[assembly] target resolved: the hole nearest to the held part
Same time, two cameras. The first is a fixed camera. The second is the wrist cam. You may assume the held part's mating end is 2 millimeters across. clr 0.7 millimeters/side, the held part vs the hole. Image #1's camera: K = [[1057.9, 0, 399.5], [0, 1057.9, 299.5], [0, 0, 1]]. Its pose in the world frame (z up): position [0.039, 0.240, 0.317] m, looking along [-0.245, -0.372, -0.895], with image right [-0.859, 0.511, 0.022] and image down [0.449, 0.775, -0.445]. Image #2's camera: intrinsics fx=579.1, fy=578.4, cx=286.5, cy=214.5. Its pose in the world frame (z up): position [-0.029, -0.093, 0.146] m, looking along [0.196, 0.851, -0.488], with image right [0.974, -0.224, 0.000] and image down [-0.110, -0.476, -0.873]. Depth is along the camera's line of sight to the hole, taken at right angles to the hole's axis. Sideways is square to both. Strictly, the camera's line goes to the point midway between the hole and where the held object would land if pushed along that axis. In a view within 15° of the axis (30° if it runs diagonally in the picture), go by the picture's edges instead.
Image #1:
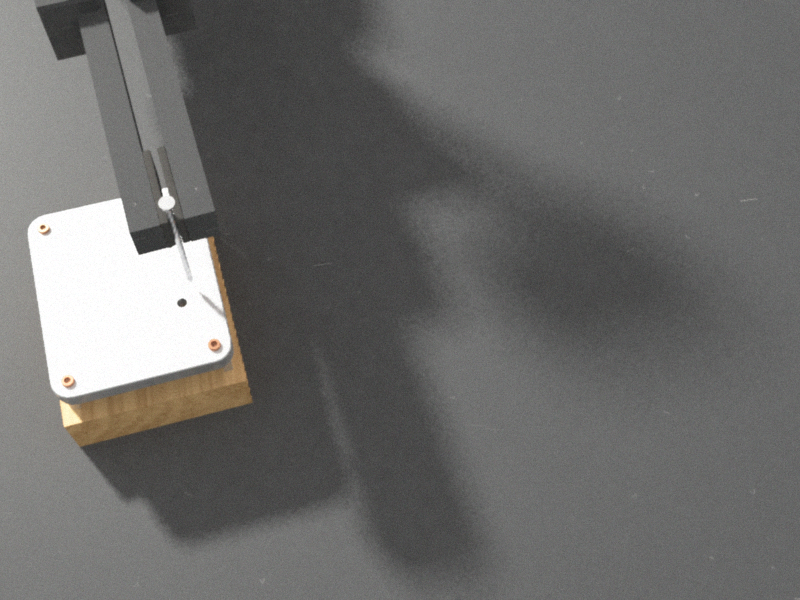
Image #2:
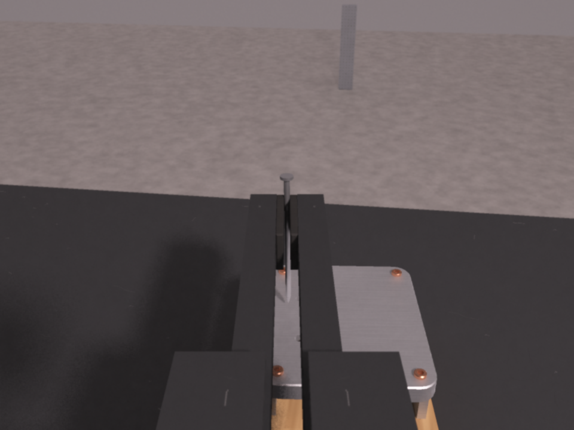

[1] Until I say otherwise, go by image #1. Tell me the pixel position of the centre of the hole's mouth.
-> (182, 302)
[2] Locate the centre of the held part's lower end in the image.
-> (191, 282)
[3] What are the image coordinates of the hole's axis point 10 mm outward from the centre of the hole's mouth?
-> (176, 288)
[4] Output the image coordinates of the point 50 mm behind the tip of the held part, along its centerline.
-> (167, 204)
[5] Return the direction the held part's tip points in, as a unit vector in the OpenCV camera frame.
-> [-0.04, 0.42, 0.91]
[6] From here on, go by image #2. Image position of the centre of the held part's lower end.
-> (288, 302)
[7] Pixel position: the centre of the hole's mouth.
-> (300, 298)
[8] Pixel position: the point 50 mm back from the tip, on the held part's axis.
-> (286, 179)
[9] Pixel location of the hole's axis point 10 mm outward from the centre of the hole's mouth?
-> (300, 277)
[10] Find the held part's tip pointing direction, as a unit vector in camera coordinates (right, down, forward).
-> [0.01, 0.89, 0.46]
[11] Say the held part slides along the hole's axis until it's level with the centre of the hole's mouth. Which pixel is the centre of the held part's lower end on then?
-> (288, 306)
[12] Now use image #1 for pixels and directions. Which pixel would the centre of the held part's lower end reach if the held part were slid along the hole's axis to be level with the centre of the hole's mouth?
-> (192, 285)
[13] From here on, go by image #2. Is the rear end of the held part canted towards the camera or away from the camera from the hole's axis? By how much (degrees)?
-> Away, 2°
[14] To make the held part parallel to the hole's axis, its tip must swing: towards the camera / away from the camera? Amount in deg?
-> Away, 2°
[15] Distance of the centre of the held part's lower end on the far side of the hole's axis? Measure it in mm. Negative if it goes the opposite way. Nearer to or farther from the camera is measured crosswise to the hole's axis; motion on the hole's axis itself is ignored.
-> -5.1
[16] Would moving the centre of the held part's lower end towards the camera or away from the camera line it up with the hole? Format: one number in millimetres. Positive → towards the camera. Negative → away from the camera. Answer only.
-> -5.1
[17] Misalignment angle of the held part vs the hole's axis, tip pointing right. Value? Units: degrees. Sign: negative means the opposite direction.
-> 1
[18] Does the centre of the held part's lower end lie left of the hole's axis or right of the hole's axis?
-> Left
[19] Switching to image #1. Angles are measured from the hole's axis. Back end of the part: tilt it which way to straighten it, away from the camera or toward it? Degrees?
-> Away from the camera, 2°
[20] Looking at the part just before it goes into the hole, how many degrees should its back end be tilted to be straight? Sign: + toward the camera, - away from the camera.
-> -2°
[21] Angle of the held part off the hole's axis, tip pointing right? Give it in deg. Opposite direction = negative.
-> -1
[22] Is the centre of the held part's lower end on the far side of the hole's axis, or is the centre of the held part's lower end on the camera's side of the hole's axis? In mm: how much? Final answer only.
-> Far side, 4.7 mm
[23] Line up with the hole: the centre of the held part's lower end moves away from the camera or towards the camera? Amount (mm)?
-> Towards, 4.7 mm
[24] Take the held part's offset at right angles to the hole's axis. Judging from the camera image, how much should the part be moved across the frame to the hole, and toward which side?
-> 4.9 mm toward the left
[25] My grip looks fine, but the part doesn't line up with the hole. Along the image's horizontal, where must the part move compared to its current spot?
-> To the left of it.
